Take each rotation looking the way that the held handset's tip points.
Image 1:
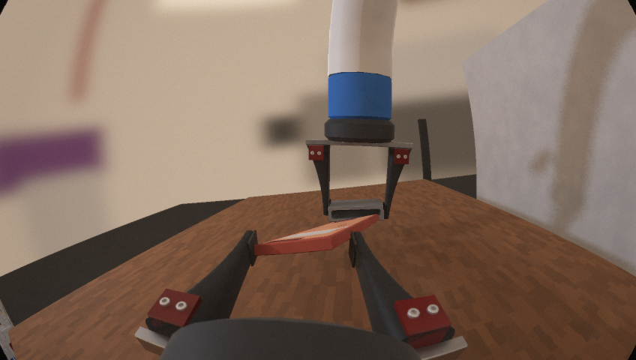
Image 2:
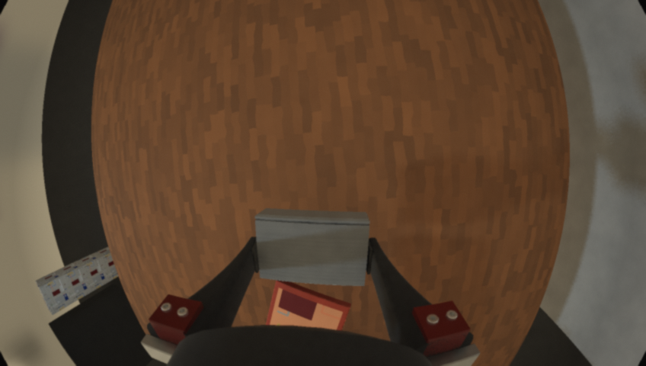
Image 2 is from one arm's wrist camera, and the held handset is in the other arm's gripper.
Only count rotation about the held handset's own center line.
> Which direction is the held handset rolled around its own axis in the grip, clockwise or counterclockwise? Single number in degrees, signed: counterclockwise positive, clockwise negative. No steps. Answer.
12
